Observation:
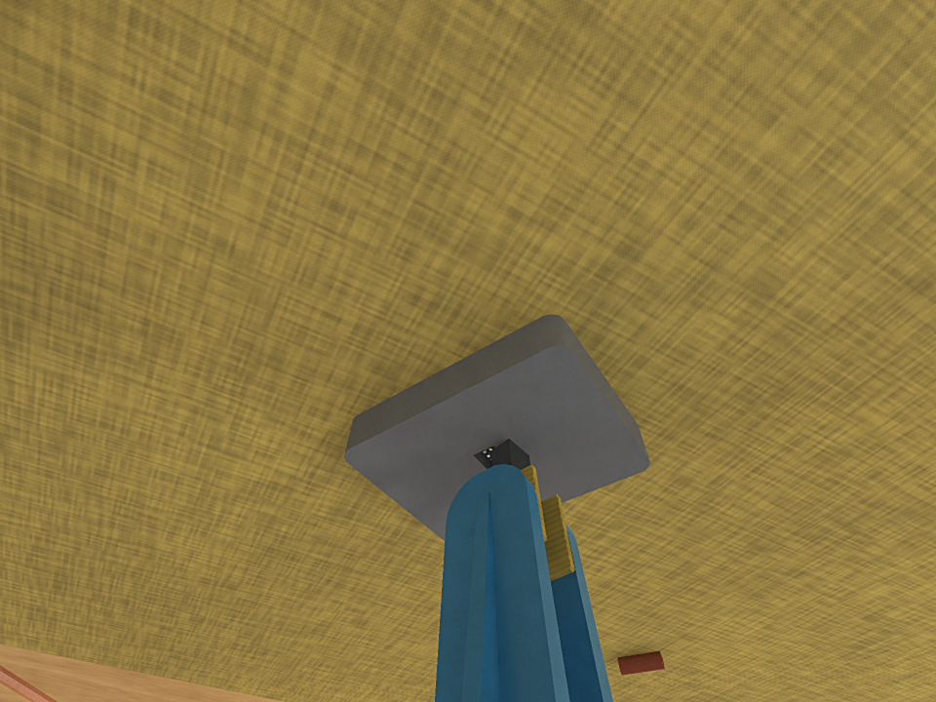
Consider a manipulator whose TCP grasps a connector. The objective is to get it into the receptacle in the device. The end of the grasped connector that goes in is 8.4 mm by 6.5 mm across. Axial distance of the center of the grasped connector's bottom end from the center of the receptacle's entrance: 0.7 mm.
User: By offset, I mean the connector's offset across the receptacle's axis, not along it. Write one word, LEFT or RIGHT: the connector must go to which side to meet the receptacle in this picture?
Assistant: LEFT
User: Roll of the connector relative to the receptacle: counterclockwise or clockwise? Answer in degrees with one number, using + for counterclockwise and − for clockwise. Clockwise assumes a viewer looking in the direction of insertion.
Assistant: 9
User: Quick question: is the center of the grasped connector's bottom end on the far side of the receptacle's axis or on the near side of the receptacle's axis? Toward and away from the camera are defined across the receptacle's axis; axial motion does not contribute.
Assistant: Near side
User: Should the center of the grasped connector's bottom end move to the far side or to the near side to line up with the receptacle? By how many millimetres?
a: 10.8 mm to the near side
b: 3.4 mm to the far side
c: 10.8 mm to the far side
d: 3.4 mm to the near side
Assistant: b
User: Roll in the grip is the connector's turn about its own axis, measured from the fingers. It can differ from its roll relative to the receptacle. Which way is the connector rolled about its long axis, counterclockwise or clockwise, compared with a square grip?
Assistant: Counterclockwise
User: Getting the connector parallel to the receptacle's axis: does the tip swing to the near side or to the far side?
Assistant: Near side
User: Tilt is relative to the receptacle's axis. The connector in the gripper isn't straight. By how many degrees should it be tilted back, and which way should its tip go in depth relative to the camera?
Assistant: 7°, tip toward the camera
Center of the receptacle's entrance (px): (492, 459)
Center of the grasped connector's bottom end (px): (510, 452)
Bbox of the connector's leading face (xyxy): [491, 437, 529, 466]
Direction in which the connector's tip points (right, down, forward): [0.00, -0.51, 0.86]
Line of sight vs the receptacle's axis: 49°
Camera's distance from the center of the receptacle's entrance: 15.2 cm
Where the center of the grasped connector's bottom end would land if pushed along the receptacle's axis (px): (510, 450)
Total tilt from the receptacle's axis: 7°
